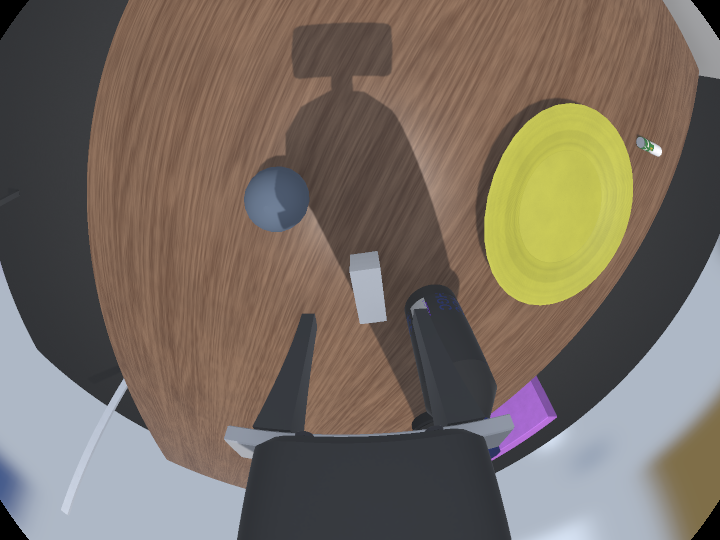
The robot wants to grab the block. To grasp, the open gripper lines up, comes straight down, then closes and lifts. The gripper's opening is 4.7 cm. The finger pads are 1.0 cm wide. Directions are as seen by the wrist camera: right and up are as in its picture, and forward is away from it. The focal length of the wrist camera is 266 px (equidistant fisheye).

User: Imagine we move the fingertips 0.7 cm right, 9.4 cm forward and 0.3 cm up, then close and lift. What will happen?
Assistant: It's held firmly, and lifts cleanly.

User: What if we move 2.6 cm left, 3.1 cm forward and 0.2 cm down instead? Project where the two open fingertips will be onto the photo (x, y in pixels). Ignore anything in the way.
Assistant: (283, 312) and (360, 310)

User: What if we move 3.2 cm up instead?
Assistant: (315, 253) and (413, 248)

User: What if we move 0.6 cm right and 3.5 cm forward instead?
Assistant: (334, 309) and (411, 306)

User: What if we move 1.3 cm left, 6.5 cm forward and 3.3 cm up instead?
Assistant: (313, 257) and (378, 254)

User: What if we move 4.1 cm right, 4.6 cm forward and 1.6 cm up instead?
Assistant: (389, 282) and (457, 278)

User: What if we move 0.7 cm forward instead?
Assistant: (318, 317) and (410, 313)

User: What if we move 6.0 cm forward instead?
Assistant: (329, 304) and (396, 301)

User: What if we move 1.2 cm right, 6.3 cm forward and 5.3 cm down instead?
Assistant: (348, 372) and (410, 368)
